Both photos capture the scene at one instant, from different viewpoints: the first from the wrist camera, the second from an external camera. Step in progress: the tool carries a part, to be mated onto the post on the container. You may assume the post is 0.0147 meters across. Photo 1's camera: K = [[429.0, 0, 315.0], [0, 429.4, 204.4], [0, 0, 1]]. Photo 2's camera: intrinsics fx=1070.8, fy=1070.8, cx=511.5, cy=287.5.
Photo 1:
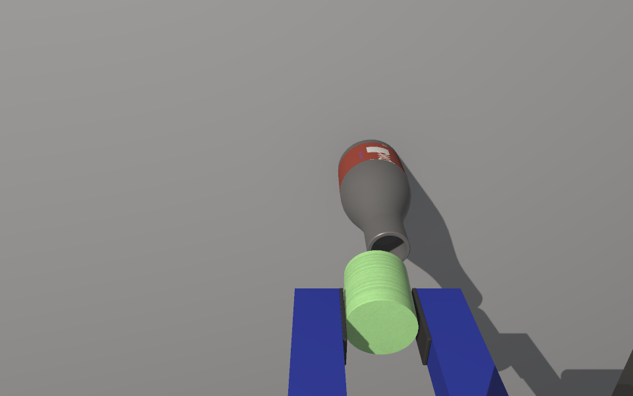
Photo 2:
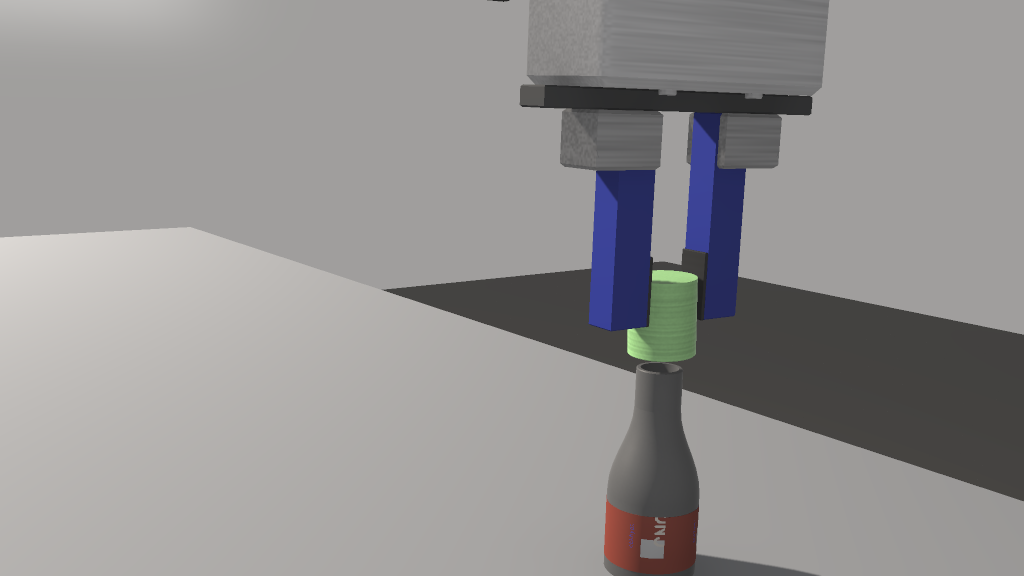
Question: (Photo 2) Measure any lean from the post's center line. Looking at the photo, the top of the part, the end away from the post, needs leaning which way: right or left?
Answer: right

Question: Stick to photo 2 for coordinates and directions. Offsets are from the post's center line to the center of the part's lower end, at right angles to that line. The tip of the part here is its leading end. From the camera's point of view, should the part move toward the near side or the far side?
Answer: Toward the far side.

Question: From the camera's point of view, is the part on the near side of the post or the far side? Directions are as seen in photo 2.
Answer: The near side.

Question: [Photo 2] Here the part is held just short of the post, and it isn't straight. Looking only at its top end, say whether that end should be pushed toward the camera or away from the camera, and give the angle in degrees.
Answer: Away from the camera, 1.8°
